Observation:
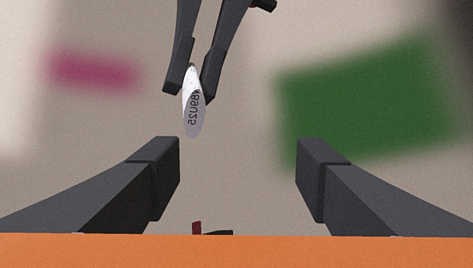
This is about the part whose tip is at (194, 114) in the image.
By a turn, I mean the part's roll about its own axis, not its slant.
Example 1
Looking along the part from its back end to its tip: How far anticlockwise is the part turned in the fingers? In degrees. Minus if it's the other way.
-13

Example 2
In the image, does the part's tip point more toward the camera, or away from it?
Toward

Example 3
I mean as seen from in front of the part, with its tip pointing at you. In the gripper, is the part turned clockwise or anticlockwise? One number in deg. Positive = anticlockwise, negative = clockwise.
13
